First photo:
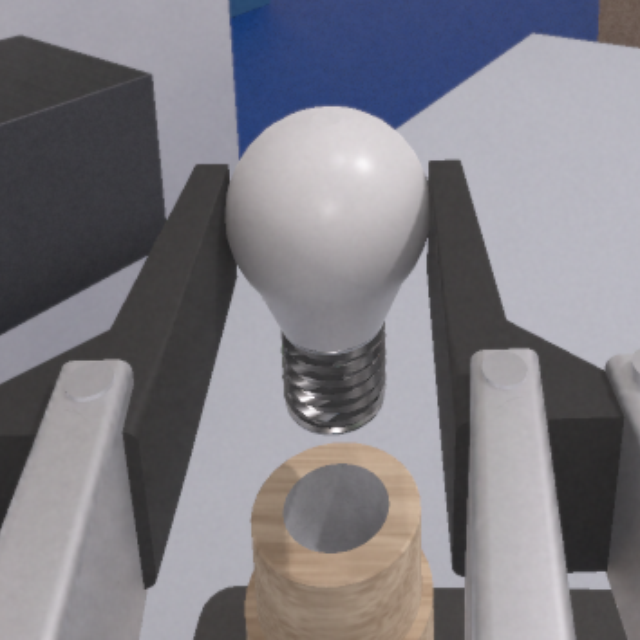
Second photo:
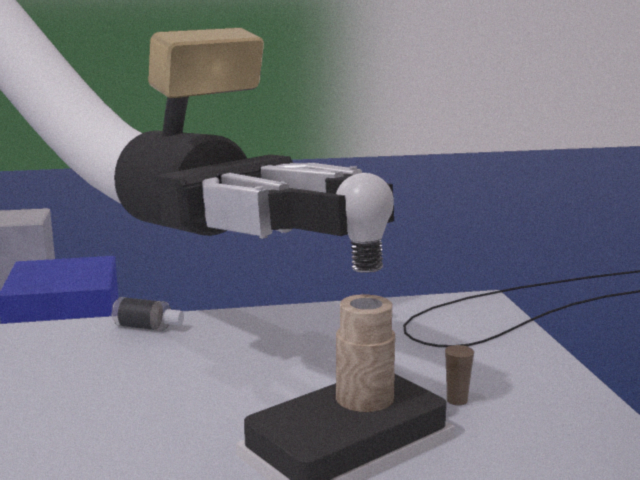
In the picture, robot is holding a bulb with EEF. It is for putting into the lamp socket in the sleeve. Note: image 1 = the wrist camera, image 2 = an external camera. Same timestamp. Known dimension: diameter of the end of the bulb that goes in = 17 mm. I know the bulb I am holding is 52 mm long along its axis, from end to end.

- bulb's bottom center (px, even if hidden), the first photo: (335, 396)
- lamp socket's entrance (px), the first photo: (336, 505)
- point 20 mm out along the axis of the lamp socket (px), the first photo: (332, 406)
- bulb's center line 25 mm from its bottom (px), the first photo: (331, 270)
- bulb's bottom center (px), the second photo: (367, 268)
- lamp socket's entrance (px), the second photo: (366, 303)
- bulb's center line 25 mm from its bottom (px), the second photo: (365, 223)
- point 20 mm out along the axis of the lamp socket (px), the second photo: (366, 268)
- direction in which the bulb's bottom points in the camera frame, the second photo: [0.07, 0.97, 0.24]
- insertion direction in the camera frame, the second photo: [0.00, 0.96, 0.30]
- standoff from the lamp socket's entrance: 20.7 mm
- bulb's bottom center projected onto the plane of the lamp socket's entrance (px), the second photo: (367, 304)
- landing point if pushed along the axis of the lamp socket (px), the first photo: (339, 499)
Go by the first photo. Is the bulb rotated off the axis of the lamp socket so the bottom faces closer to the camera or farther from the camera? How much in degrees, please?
5° farther
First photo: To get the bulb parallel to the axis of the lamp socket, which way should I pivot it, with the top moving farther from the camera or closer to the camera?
farther
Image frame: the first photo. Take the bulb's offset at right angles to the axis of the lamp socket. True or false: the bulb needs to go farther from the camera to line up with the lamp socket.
False
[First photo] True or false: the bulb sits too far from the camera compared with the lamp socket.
True
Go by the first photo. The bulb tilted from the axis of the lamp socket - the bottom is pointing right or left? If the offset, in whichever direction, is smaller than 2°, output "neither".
neither
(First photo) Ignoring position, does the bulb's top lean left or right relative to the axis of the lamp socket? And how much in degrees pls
0°
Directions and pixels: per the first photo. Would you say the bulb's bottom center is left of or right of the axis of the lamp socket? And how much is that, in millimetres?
0.6 mm right
